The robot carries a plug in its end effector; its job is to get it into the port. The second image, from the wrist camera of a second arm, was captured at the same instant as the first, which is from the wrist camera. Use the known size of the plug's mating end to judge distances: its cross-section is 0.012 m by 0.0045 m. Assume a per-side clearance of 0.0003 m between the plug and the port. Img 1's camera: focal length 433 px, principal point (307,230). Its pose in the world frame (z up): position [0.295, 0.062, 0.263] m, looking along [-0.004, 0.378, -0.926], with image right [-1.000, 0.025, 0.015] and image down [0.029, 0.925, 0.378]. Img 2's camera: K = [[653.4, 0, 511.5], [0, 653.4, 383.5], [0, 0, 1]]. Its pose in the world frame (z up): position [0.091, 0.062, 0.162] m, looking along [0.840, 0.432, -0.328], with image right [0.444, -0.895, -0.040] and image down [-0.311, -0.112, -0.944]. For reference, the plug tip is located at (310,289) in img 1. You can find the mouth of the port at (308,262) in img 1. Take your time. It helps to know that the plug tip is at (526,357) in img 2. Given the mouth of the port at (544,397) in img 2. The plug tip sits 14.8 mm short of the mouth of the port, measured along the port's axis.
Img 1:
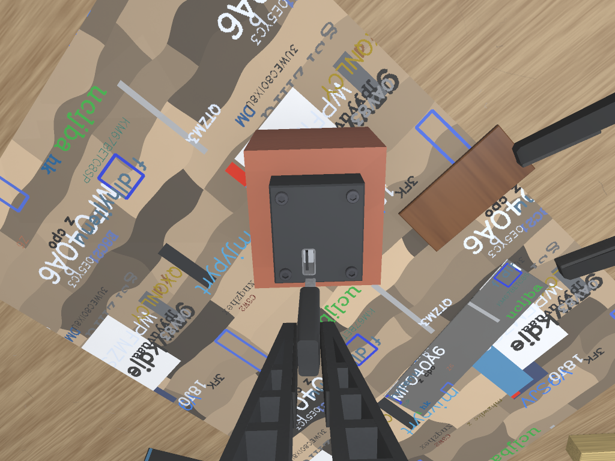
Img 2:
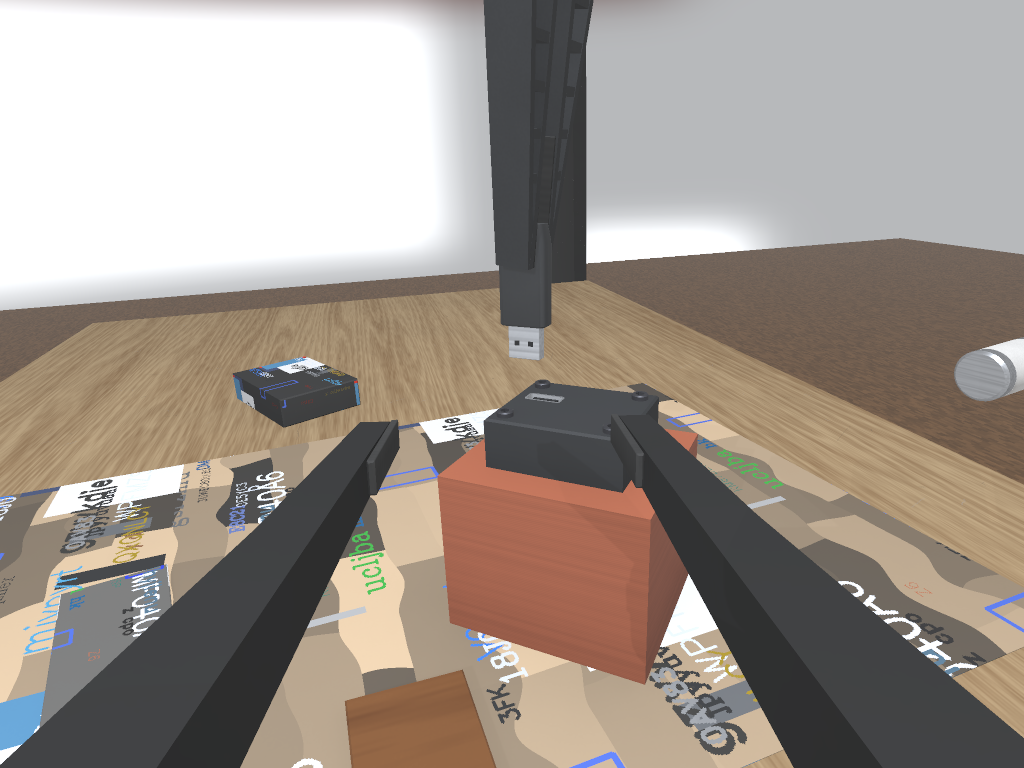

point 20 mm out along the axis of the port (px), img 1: (309,282)
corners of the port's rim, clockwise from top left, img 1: (303,250), (314,249), (314,273), (303,274)
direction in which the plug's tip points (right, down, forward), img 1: [0.03, -0.38, 0.92]
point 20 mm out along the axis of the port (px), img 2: (543,344)
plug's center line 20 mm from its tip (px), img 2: (525,302)
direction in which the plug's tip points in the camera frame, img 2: [0.02, 0.96, 0.29]
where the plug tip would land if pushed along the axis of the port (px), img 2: (527,396)
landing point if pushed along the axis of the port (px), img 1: (310,274)
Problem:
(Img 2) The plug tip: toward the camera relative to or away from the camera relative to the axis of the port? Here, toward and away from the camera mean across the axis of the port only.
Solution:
away
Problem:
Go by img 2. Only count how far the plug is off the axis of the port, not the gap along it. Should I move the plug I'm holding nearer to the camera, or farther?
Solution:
I should move it nearer.
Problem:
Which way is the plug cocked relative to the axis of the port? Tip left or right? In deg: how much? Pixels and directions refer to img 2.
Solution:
left, 1°
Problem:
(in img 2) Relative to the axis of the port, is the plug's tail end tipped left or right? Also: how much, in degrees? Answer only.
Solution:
right, 1°
